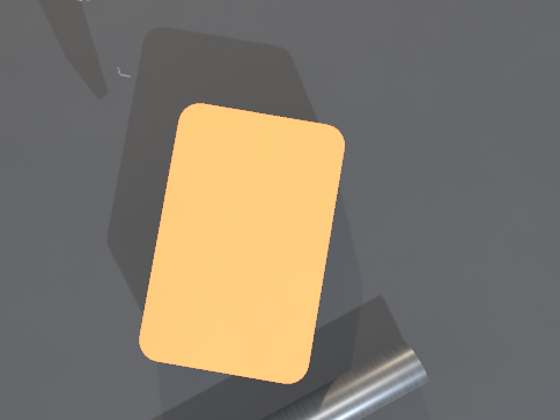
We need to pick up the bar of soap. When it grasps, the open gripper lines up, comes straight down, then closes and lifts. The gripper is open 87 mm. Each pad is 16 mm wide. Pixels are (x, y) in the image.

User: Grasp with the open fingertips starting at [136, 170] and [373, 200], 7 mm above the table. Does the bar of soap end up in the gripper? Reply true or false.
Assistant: true
